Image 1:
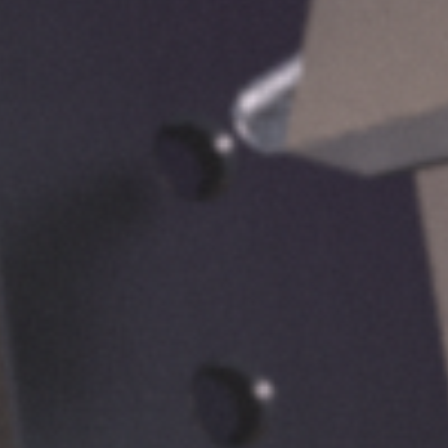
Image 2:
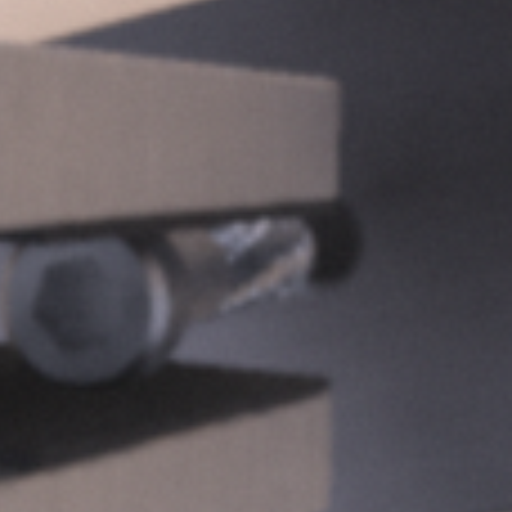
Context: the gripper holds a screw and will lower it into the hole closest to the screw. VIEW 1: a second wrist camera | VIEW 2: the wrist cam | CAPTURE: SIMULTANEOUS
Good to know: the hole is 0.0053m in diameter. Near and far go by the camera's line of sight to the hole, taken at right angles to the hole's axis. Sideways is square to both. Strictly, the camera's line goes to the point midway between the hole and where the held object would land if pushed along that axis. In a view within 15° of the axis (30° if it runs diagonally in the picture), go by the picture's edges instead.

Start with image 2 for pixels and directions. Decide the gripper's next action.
It's lined up and straight, so slide it straight in.
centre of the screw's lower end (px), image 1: [266, 118]
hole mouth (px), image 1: [194, 157]
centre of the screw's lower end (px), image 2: [273, 251]
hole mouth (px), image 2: [312, 242]
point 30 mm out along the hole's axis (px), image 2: [162, 283]
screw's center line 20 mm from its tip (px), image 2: [167, 280]
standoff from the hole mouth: 8.7 mm
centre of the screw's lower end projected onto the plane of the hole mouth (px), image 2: [309, 241]
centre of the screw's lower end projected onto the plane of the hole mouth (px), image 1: [193, 159]
